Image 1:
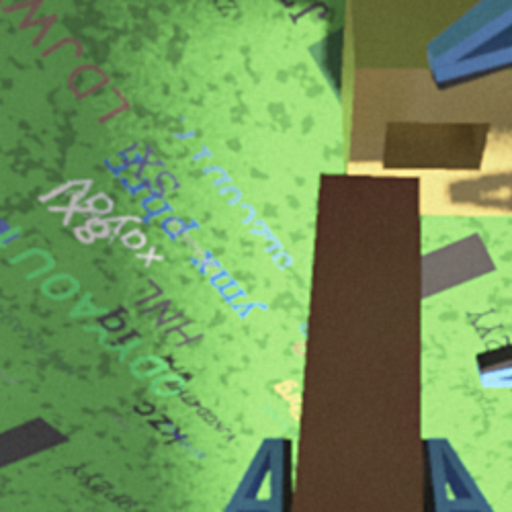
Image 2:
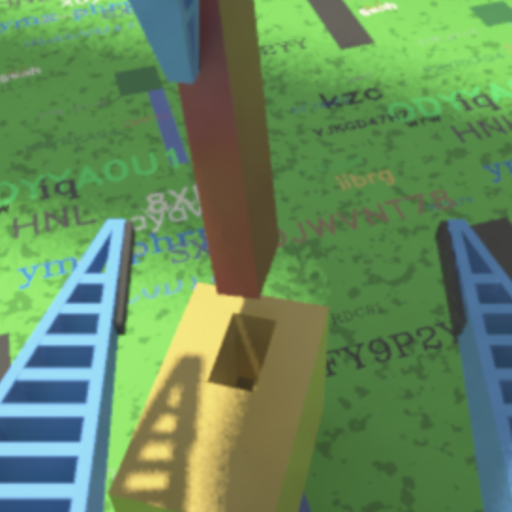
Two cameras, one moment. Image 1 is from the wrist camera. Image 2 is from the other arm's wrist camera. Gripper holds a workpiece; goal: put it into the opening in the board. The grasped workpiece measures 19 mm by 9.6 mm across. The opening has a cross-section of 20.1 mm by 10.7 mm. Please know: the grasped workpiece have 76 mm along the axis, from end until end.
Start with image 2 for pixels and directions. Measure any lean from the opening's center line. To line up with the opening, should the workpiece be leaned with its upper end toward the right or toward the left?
Its upper end should be leaned toward the right.
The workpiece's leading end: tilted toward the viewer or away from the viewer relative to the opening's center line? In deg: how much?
5° toward
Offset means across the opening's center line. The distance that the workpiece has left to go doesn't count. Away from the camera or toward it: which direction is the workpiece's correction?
Toward the camera.
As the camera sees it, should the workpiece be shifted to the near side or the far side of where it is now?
the near side
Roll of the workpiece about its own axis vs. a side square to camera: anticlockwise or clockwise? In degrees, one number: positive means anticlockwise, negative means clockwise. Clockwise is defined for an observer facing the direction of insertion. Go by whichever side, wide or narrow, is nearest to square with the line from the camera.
-20
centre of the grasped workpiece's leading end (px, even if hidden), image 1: (368, 191)
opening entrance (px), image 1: (434, 147)
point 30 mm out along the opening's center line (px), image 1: (449, 249)
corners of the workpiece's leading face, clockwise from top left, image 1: (324, 173), (415, 176), (411, 208), (323, 204)
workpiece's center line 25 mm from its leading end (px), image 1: (364, 290)
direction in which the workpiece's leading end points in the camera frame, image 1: [0.06, -0.86, 0.50]
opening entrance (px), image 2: (243, 350)
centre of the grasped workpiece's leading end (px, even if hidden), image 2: (249, 270)
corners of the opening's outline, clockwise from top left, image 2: (232, 312), (277, 320), (254, 392), (206, 382)
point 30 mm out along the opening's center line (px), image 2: (235, 258)
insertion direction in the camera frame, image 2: [0.05, 0.69, 0.72]
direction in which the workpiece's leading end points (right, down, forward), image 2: [0.11, 0.75, 0.66]
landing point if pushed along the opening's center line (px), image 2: (251, 304)
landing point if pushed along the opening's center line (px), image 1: (366, 153)
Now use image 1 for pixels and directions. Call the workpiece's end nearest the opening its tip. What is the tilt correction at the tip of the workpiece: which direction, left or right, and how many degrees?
Left, 4°
